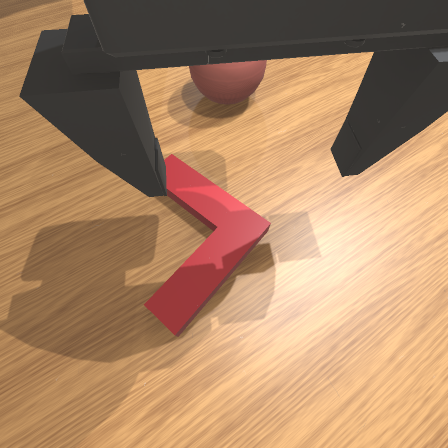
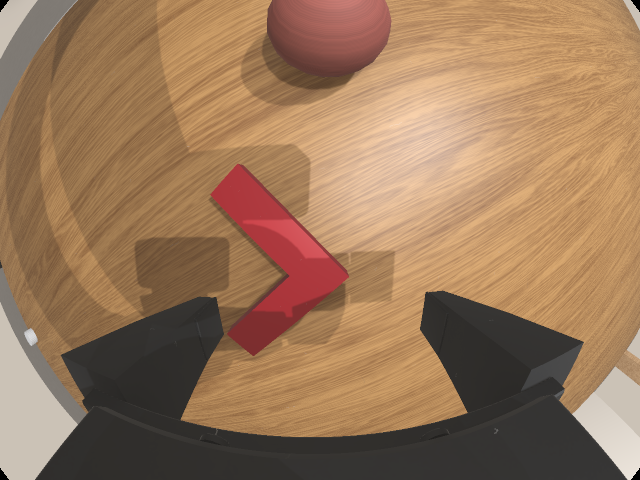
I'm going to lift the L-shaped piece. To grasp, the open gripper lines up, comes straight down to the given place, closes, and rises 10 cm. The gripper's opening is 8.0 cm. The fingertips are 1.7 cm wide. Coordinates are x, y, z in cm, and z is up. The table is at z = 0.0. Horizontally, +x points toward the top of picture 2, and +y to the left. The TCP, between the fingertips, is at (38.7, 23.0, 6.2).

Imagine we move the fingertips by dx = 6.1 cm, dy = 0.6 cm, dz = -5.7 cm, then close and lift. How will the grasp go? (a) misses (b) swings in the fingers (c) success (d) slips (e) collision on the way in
e

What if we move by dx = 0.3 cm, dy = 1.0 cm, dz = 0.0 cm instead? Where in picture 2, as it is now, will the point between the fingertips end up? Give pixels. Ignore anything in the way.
(293, 310)

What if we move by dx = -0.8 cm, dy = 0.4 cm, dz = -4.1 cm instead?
(313, 292)

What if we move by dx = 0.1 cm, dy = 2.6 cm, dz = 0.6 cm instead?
(249, 321)

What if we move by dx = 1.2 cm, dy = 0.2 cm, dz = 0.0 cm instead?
(316, 289)
